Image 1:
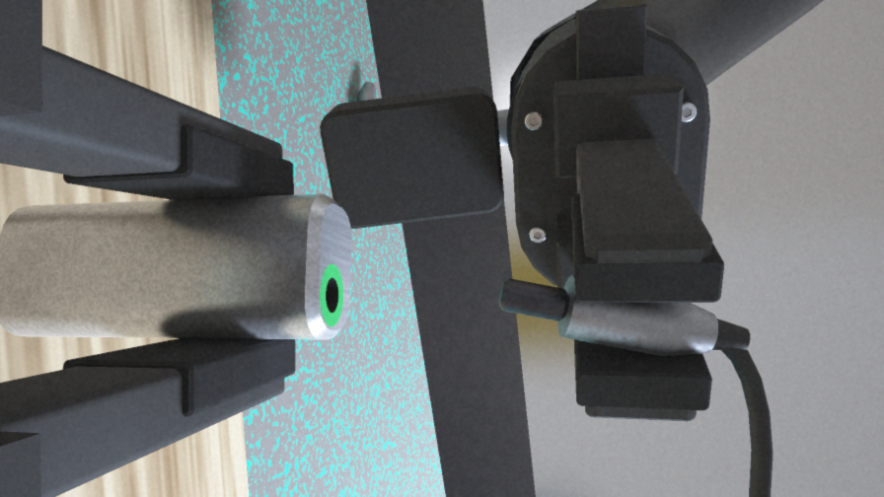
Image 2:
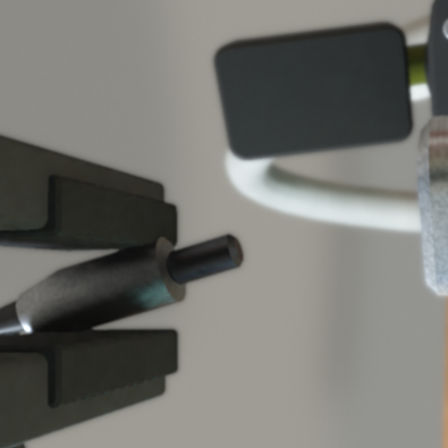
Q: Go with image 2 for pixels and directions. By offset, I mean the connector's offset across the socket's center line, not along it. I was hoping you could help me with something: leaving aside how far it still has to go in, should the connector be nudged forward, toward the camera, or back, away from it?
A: back
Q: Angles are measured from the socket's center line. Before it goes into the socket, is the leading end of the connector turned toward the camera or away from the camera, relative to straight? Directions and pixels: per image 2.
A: away
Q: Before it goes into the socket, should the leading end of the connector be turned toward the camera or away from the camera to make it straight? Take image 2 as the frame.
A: toward
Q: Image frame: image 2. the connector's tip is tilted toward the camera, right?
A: no
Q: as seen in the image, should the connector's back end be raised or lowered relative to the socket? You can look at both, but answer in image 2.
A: it should be raised.
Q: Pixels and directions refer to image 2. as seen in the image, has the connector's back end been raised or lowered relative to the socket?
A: it's been lowered.
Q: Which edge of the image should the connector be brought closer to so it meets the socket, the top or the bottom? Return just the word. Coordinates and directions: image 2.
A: top
